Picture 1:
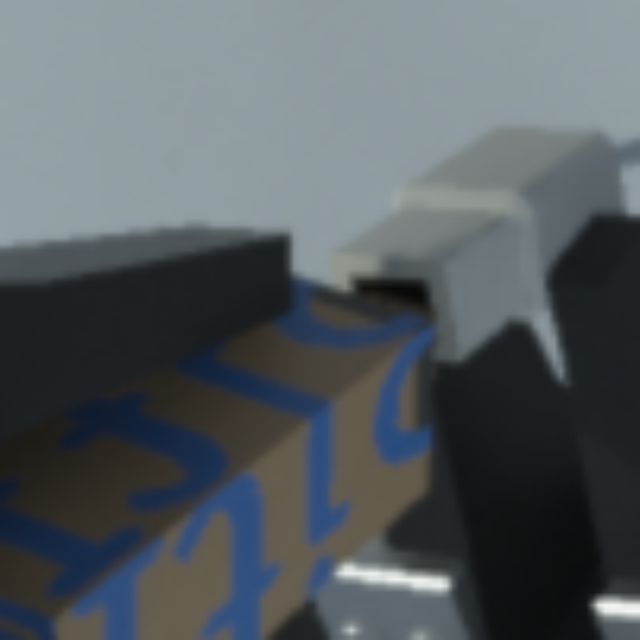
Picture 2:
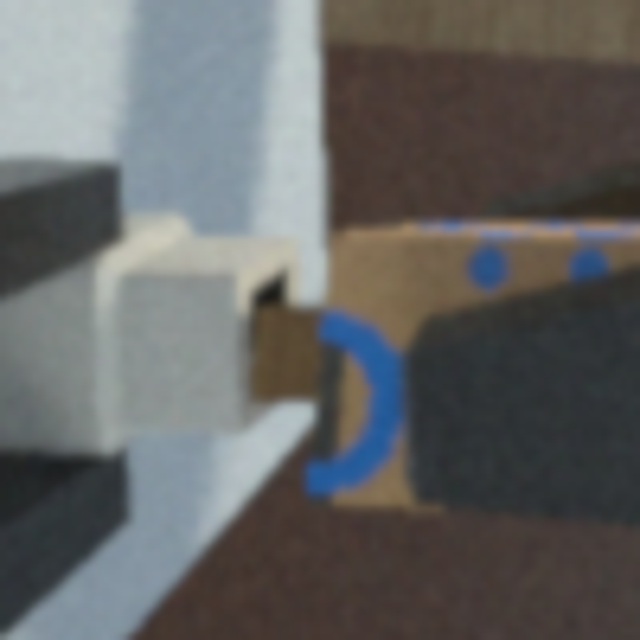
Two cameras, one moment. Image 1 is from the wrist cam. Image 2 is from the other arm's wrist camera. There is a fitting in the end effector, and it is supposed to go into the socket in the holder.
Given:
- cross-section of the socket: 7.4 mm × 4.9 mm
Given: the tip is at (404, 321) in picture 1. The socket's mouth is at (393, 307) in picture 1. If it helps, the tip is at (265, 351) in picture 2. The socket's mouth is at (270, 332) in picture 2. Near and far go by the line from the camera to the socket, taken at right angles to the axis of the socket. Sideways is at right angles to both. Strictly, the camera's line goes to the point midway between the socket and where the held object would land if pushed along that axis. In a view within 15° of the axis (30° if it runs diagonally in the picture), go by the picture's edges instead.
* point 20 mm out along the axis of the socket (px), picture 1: (206, 444)
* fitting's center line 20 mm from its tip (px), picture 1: (219, 463)
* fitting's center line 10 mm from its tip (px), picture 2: (394, 353)
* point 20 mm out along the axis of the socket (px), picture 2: (529, 335)
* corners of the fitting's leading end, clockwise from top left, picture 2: (256, 307), (283, 302), (274, 394), (246, 402)
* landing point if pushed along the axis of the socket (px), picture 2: (263, 351)
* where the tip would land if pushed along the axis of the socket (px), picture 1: (406, 320)
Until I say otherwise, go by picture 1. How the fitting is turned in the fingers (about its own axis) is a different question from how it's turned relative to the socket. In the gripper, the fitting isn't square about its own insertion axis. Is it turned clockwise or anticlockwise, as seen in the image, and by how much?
clockwise, 14.1°
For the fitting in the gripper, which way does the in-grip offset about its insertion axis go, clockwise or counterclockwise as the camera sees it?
clockwise
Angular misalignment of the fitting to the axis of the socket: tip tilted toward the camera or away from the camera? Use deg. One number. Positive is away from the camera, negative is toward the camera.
-0.4
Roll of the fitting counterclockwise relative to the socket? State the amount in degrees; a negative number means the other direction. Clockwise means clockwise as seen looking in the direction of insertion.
-14.3
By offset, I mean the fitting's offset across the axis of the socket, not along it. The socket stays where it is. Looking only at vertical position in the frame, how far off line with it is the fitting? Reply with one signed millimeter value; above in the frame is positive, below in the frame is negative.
-1.4 mm
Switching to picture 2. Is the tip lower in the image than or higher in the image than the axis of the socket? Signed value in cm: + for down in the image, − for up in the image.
0.13
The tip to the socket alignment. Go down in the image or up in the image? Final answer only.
up
